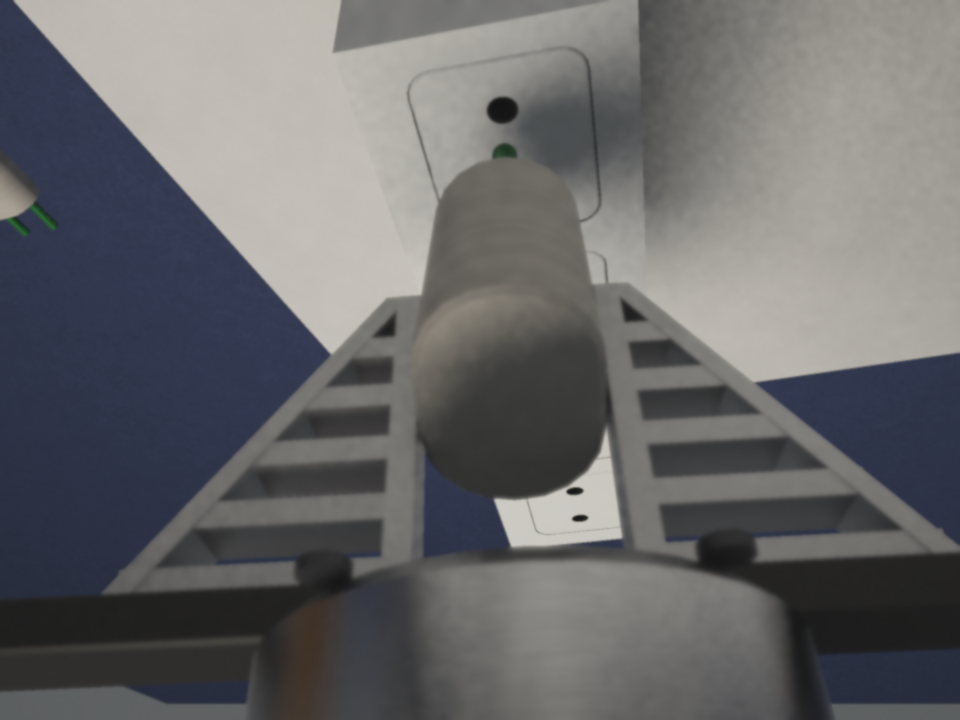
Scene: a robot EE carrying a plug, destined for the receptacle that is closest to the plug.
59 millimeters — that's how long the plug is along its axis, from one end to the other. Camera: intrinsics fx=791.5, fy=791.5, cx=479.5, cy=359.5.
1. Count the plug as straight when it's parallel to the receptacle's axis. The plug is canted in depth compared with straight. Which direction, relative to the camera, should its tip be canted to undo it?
Toward the camera

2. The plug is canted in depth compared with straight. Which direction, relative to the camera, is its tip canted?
Away from the camera

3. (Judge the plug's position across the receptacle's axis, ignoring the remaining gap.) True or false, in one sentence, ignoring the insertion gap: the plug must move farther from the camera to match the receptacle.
False, it must not move farther from the camera.

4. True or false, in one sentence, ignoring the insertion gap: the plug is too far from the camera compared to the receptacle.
True, it is too far from the camera.

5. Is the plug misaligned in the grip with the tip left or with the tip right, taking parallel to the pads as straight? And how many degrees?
1° right

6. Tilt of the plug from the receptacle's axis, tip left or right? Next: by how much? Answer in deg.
1° right

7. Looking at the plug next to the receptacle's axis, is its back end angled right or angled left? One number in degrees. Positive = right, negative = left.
-1

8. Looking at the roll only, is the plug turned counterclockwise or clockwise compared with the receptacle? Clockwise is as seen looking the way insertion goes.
clockwise

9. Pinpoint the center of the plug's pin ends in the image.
(507, 206)

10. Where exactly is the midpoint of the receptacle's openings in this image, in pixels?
(510, 153)

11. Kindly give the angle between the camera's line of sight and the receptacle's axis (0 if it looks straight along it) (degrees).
38

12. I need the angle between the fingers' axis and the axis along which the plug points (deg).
18

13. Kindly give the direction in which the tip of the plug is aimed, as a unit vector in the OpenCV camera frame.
[0.02, -0.56, 0.83]

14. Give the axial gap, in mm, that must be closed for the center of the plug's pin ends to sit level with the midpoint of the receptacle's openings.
11 mm

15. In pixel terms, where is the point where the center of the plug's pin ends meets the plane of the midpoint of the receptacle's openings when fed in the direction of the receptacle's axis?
(504, 167)

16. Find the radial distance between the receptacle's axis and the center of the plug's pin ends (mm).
3
